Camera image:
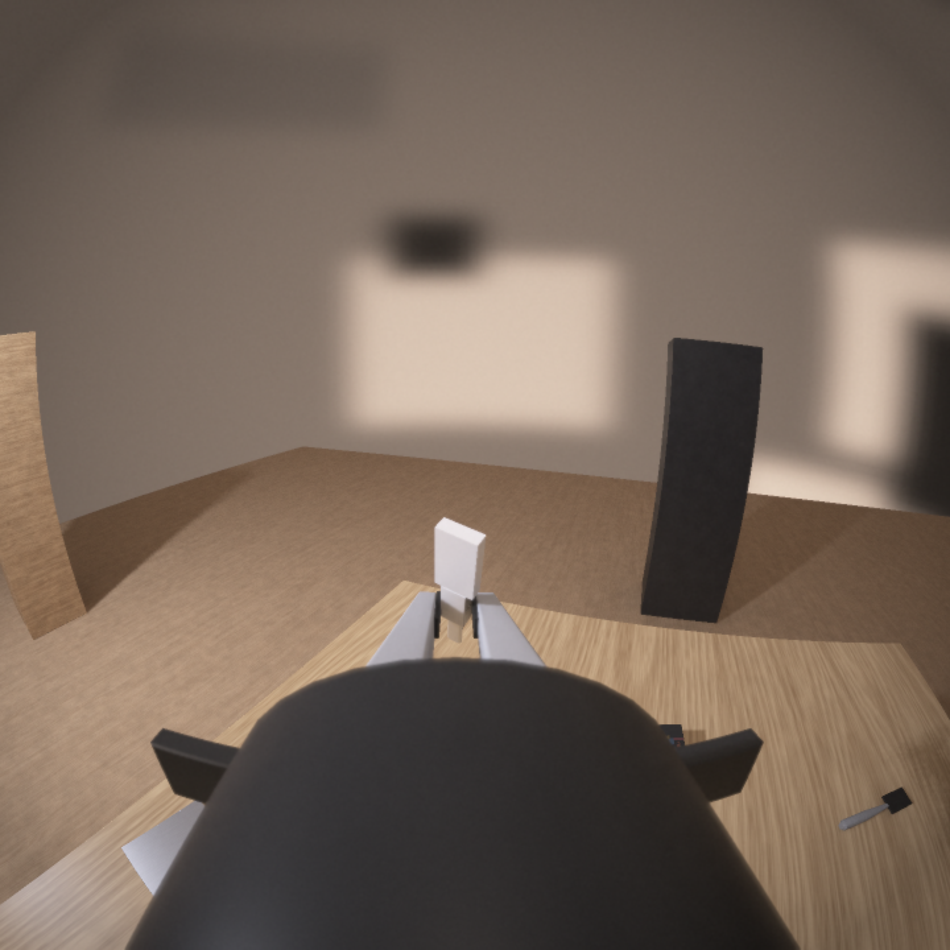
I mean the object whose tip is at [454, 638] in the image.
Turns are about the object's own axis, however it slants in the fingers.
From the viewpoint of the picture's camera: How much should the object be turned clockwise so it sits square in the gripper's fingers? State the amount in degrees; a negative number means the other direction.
-30
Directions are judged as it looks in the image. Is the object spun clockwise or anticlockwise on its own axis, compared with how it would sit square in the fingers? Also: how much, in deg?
clockwise, 30 deg
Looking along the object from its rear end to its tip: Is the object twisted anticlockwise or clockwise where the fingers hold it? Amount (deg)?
clockwise, 30 deg
